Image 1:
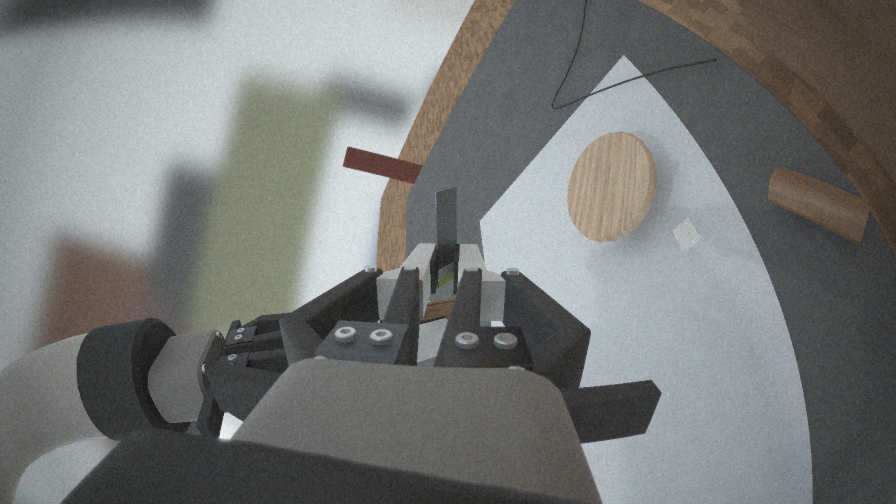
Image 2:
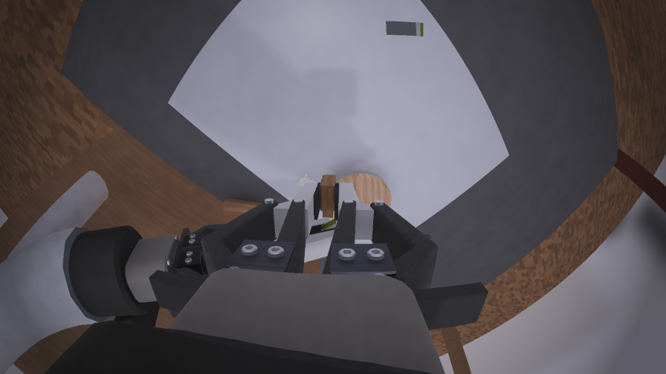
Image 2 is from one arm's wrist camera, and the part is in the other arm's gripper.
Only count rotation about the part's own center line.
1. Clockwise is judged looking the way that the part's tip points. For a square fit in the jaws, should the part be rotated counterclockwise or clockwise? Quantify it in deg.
Counterclockwise, 30°
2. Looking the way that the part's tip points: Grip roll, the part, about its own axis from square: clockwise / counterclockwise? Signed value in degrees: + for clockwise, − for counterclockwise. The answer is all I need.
30
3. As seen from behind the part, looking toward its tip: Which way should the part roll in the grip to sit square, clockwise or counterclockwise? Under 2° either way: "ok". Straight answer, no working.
Counterclockwise
